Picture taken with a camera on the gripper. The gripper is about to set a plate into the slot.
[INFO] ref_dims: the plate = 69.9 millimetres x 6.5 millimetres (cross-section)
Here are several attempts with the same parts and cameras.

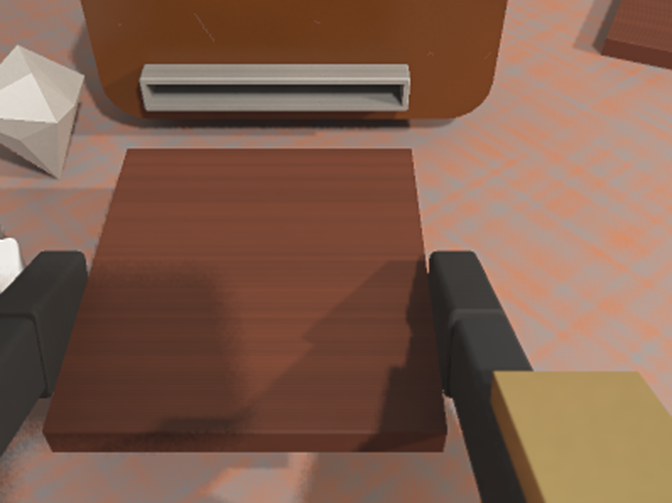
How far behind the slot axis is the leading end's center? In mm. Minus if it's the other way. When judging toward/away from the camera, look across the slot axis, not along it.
0.0
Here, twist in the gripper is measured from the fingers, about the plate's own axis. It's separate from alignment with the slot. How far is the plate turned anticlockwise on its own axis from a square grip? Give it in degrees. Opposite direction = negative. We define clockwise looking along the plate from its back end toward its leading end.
0
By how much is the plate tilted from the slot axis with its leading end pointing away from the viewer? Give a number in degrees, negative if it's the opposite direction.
0
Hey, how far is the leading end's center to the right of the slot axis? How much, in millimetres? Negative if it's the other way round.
0.0
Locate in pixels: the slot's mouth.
(275, 95)
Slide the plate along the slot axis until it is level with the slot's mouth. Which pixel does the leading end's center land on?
(275, 95)
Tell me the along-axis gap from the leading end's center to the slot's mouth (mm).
29.2

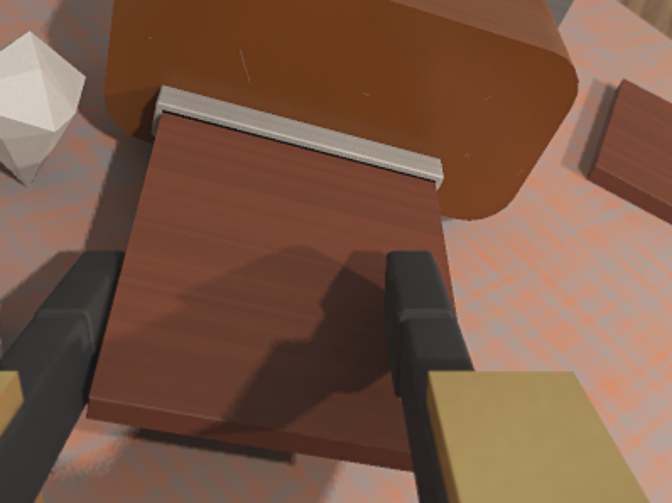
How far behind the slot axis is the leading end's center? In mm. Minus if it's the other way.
-0.1
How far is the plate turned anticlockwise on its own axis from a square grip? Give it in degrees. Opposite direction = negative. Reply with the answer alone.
-18
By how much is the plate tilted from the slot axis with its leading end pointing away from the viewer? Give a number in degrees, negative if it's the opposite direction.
0
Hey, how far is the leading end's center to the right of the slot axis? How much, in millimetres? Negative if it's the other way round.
-0.1
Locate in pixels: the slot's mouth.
(301, 157)
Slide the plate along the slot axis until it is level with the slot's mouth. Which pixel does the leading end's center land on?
(300, 157)
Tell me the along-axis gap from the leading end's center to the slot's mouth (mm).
0.8

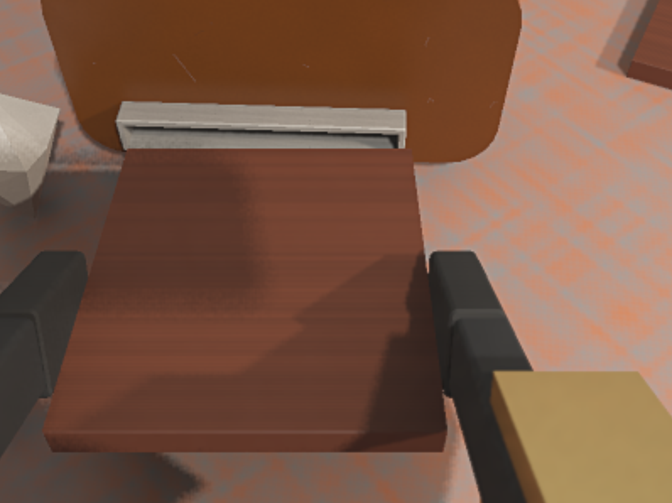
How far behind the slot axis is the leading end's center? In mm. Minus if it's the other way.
-1.4
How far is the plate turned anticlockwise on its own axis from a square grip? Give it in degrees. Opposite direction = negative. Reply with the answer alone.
0
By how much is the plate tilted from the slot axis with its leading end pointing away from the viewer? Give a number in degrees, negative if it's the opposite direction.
7
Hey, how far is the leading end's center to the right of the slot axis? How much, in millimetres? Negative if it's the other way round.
2.9
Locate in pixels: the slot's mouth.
(261, 140)
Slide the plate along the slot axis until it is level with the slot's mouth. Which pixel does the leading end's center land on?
(273, 138)
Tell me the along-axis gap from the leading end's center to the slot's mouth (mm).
7.8

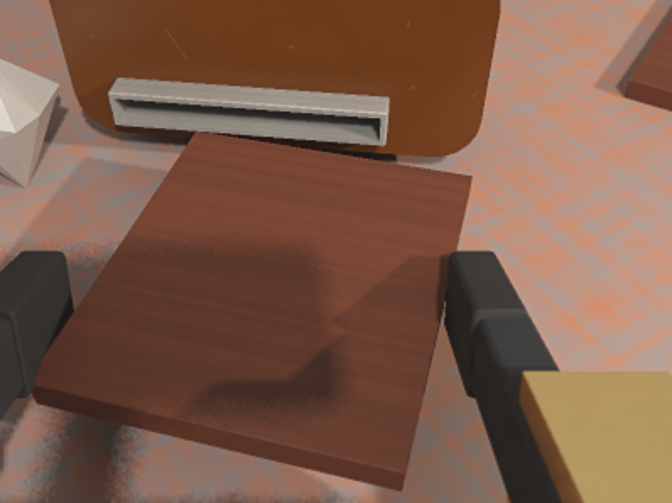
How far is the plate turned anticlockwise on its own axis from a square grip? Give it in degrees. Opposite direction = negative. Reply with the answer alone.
0
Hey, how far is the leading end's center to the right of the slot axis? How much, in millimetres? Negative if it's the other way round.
23.4
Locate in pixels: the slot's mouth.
(246, 119)
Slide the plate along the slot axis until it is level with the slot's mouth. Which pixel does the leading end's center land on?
(337, 130)
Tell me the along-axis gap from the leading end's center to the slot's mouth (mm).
14.2

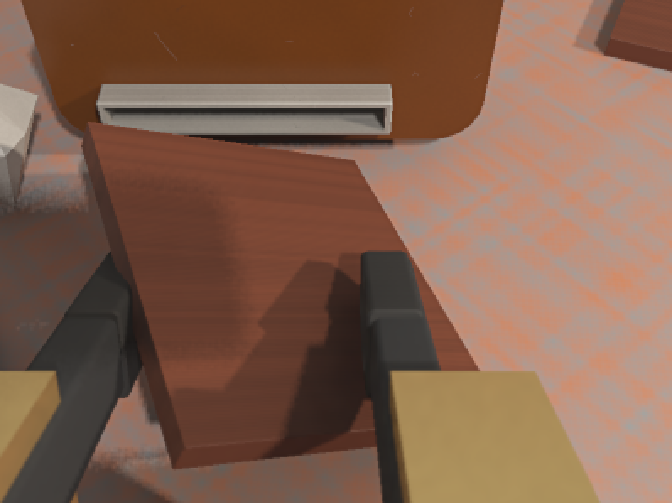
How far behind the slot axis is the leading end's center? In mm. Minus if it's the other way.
0.7
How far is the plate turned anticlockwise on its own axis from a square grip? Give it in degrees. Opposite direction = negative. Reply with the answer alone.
-26
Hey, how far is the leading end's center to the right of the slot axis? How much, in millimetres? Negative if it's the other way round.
-2.9
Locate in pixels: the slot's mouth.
(245, 119)
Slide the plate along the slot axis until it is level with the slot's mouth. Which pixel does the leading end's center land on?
(234, 120)
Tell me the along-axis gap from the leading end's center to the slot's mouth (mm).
12.6

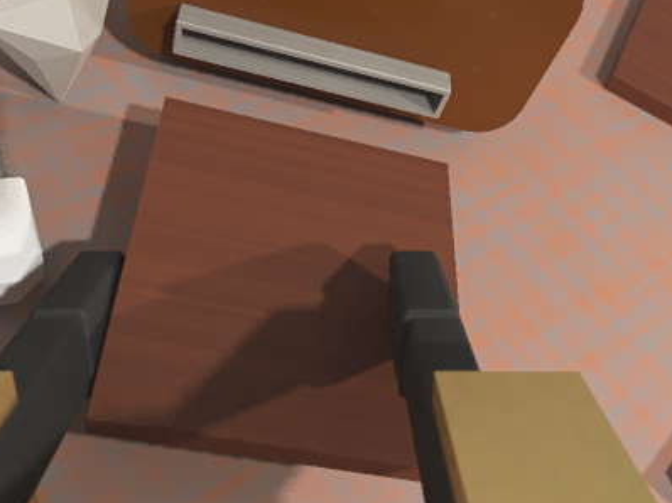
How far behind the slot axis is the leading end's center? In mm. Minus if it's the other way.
0.1
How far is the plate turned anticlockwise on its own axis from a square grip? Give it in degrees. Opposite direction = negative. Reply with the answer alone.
-15
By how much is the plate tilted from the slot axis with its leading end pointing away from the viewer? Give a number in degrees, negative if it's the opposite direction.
0
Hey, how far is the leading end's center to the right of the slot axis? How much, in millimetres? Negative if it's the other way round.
-0.2
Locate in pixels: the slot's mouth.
(314, 73)
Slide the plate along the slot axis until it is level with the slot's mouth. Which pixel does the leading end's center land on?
(313, 73)
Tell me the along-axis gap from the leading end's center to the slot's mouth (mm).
25.6

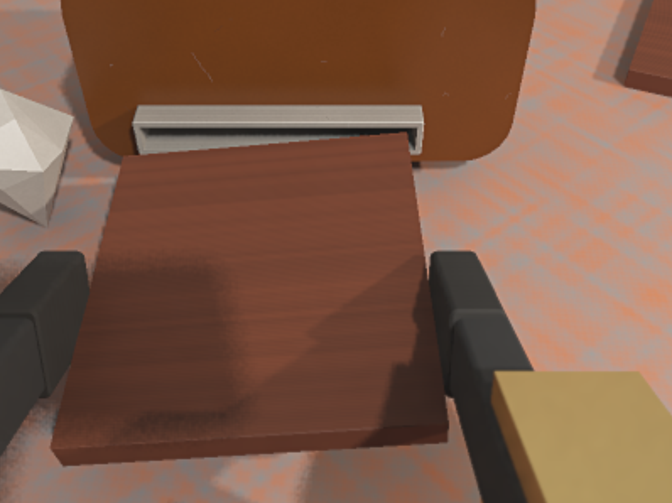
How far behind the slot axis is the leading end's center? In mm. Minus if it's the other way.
-0.7
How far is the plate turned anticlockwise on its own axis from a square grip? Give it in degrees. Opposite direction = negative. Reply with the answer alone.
5
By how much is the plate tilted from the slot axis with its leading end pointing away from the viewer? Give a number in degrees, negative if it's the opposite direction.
-2
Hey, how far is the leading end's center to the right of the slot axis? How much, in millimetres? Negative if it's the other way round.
-3.0
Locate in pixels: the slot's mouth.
(278, 139)
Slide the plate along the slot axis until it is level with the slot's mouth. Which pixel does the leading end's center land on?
(267, 135)
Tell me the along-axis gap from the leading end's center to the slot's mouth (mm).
8.0

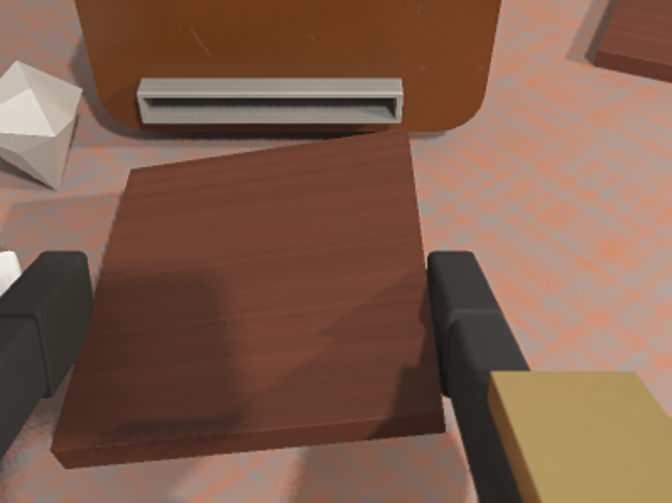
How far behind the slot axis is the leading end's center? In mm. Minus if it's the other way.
-4.5
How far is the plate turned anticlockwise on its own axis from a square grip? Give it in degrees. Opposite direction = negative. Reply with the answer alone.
10
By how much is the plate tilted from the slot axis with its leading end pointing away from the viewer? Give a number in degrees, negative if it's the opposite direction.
0
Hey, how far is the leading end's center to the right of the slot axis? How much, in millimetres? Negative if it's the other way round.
0.8
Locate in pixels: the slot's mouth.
(270, 108)
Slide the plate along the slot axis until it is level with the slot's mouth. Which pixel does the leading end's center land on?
(274, 95)
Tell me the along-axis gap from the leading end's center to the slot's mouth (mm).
29.4
